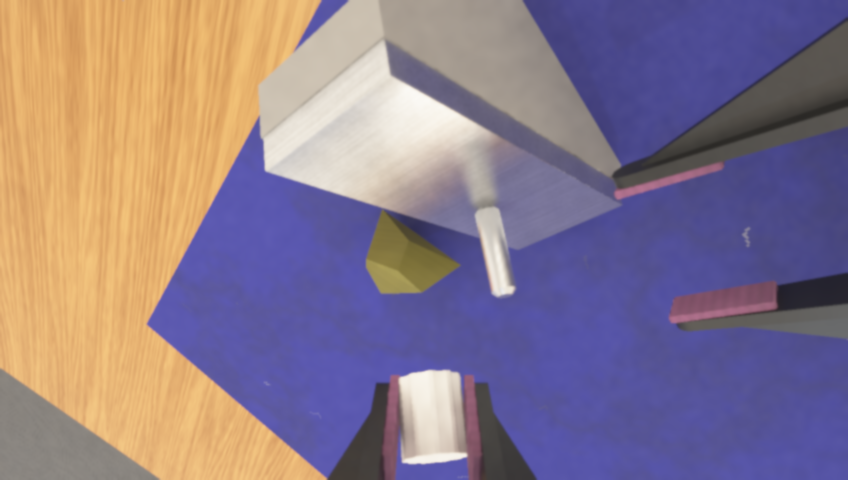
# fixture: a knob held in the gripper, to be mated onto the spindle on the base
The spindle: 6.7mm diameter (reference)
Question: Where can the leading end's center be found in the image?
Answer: (428, 379)
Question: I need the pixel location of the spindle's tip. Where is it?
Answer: (505, 295)
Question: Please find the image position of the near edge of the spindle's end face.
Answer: (505, 293)
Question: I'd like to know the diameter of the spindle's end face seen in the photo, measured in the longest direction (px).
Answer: 15 px
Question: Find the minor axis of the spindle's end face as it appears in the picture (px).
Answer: 4 px
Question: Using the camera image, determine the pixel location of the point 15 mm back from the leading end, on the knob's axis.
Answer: (435, 447)
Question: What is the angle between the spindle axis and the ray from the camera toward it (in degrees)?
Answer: 75.0°
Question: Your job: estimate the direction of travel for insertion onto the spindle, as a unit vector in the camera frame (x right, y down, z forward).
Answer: [-0.16, -0.91, 0.38]
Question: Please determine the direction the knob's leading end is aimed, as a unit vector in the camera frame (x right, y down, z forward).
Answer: [-0.09, -0.88, 0.47]
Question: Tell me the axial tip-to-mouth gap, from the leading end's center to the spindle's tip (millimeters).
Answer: 18.7 mm
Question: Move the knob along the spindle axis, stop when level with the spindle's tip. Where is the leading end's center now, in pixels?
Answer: (416, 301)
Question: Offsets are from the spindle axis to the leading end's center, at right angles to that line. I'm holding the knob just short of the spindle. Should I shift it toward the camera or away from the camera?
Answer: I should shift it away from the camera.
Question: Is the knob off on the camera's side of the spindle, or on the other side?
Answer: the camera's side
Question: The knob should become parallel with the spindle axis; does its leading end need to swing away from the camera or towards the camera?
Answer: Towards
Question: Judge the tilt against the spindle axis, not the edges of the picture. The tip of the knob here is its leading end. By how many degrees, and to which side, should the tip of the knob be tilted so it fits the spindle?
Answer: 3.2° to the left
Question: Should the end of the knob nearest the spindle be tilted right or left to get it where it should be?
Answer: left
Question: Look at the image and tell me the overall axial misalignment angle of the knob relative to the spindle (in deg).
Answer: 6.7°
